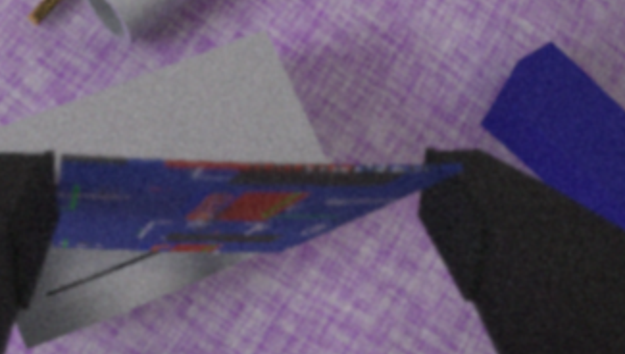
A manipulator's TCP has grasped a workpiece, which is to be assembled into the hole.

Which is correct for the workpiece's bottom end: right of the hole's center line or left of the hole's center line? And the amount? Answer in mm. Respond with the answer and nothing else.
right, 3.8 mm

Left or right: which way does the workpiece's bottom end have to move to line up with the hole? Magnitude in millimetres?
left, 3.8 mm

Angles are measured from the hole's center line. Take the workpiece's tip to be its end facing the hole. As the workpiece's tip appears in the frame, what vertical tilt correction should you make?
Tip tilted up

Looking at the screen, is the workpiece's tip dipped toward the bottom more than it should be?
Yes

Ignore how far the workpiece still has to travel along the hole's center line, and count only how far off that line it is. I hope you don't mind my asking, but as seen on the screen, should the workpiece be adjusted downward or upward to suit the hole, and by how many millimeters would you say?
Downward, 0.8 mm

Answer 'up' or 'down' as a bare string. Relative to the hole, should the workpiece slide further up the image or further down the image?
down

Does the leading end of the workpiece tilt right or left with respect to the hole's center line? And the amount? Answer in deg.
left, 1°

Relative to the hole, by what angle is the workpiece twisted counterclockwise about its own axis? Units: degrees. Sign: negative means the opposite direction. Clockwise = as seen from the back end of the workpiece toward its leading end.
-24
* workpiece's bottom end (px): [169, 249]
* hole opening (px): [145, 256]
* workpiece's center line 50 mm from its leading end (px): [215, 214]
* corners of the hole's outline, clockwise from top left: [47, 291], [236, 214], [238, 219], [49, 296]

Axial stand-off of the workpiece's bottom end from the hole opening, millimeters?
Hard to tell when looking along the axis: probably 12 to 33 mm. A look from the side would help.
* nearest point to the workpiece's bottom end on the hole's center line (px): [153, 253]
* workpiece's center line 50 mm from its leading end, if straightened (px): [211, 234]
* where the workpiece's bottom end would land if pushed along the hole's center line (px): [160, 253]
